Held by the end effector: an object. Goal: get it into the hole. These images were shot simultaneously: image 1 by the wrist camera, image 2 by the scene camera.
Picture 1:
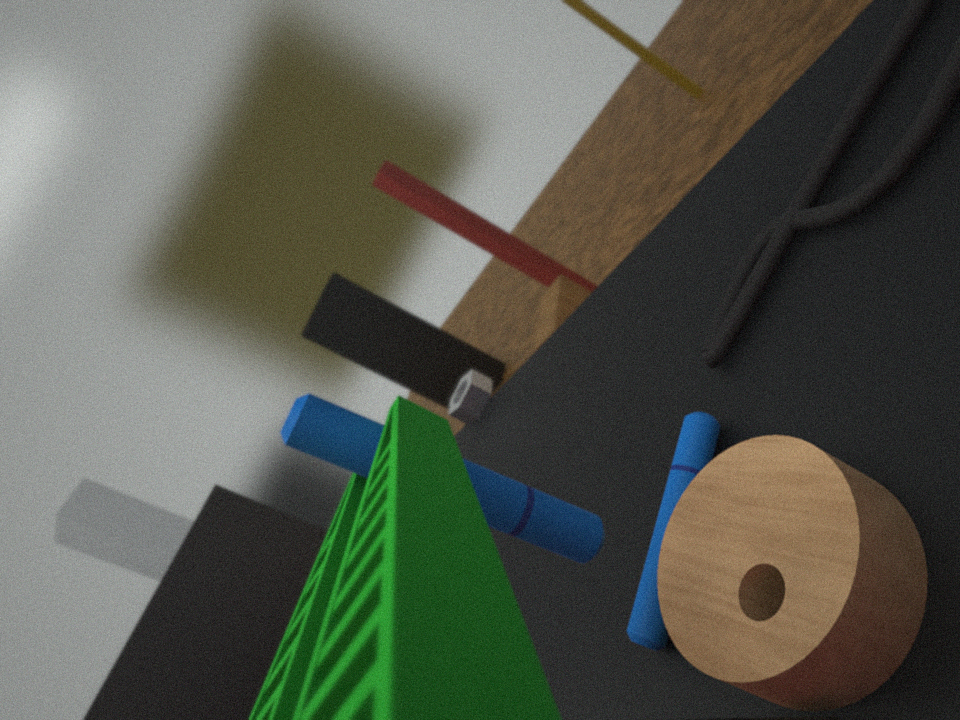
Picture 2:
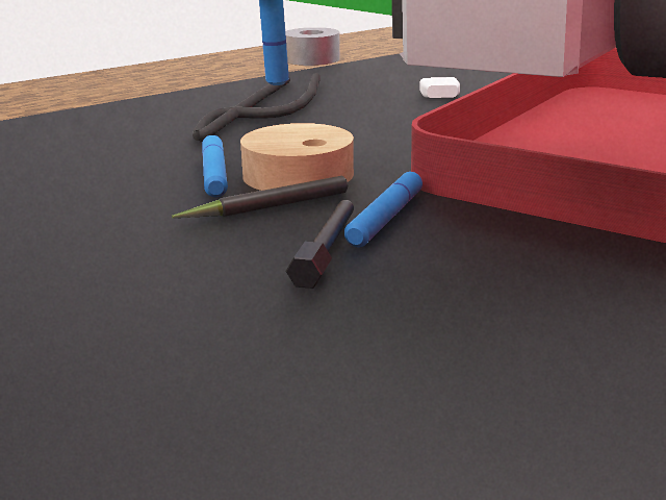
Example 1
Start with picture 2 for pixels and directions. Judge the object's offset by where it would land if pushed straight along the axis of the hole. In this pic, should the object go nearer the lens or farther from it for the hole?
Farther

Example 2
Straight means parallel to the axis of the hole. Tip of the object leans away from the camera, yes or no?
Yes

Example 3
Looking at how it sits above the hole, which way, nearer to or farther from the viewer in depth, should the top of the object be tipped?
Away from the viewer

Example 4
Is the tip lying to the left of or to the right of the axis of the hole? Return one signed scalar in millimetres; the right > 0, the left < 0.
-16

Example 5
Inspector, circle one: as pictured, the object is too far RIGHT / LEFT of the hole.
Left

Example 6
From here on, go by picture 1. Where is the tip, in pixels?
[595, 541]

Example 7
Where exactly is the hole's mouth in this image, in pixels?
[760, 591]

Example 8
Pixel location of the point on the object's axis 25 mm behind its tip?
[495, 500]

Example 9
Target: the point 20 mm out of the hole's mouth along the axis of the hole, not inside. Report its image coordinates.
[687, 556]

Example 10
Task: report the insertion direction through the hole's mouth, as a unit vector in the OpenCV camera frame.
[0.86, 0.45, 0.25]

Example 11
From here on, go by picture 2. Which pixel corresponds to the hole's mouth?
[314, 142]

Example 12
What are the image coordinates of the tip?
[277, 83]

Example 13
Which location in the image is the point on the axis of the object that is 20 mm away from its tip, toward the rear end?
[274, 40]

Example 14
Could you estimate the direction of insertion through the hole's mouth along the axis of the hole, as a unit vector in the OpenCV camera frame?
[0.02, 0.91, 0.40]

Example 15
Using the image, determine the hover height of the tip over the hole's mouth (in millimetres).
31

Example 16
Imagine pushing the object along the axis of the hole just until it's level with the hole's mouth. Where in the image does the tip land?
[280, 146]

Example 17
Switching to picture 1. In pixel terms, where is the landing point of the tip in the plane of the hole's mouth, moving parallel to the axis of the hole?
[702, 591]
